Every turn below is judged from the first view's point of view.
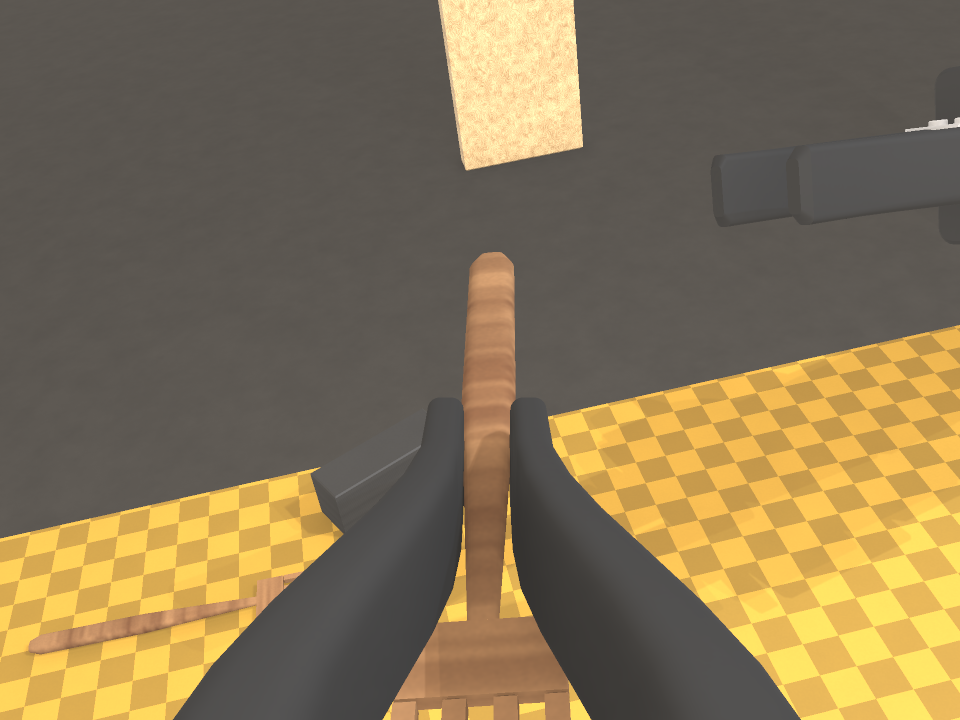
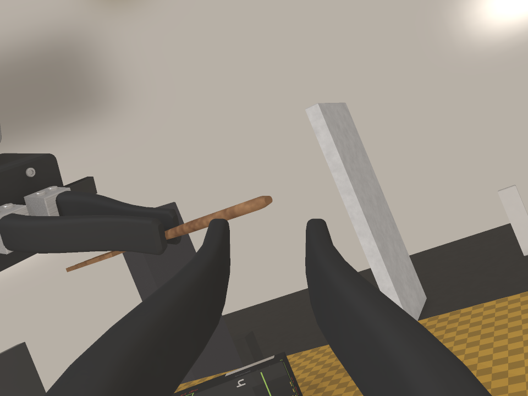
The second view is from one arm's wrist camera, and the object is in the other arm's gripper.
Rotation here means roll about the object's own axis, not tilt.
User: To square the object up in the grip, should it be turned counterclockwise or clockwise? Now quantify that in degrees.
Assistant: Clockwise, 6.8°
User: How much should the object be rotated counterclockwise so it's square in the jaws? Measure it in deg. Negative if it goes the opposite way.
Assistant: -6.8
